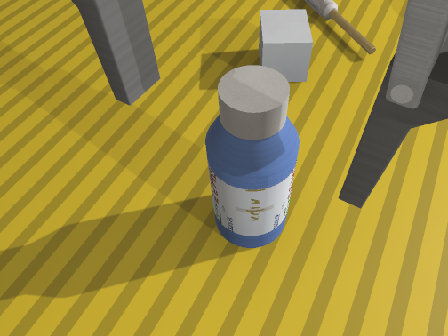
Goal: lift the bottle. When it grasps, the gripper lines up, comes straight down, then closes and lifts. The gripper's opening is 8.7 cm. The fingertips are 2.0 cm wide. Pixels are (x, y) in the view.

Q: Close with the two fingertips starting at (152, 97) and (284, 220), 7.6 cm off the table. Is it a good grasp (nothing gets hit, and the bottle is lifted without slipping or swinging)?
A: No.
